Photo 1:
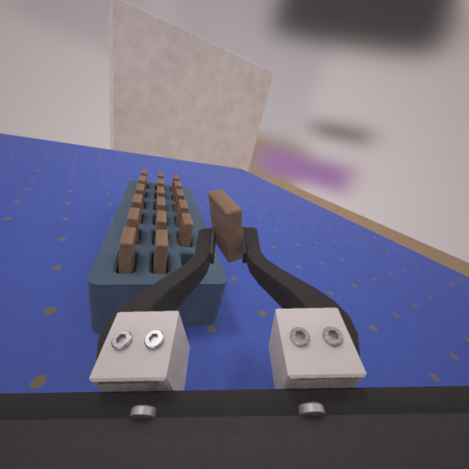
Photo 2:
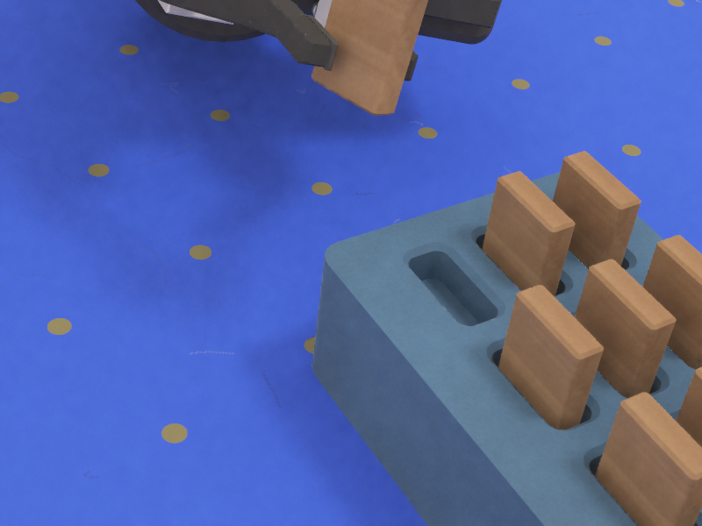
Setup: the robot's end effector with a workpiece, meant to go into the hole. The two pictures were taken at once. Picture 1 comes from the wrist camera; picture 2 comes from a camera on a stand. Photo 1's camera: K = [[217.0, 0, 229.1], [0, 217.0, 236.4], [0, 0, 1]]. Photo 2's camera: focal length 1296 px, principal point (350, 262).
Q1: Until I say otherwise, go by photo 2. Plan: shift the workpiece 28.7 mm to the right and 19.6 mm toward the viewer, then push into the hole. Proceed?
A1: Not yet. Swing the workpiece's top 8° to the left and 18° toward the viewer, pivoting on its bottom. Twist it 11° clockwise, as seen from its top. Then make that move, and slide it straight in.
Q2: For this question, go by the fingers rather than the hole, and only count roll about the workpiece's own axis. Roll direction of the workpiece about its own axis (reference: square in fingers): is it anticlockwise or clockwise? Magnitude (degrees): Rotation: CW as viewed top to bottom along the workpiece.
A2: 25° anticlockwise
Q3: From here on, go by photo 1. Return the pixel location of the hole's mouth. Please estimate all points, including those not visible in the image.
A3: (189, 261)
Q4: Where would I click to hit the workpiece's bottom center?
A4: (226, 248)
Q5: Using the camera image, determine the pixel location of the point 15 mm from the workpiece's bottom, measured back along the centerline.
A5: (225, 224)
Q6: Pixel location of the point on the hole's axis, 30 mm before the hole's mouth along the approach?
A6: (196, 221)
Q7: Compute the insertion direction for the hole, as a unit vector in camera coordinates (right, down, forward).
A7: [-0.22, 0.88, 0.43]
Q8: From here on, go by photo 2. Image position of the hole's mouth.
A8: (453, 282)
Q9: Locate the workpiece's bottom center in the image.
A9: (351, 97)
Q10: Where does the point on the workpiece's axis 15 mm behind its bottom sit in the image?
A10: (370, 32)
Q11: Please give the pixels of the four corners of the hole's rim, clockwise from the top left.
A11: (404, 256), (442, 243), (504, 310), (465, 324)
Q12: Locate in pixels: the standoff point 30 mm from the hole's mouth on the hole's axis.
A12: (475, 176)
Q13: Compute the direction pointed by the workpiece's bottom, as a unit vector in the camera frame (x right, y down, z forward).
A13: [-0.27, 0.88, 0.40]
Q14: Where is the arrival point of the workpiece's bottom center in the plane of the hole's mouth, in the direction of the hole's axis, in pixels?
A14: (338, 208)
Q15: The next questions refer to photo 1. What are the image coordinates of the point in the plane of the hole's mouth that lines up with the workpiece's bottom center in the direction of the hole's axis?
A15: (214, 295)
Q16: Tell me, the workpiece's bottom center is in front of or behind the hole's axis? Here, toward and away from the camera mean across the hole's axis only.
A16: In front
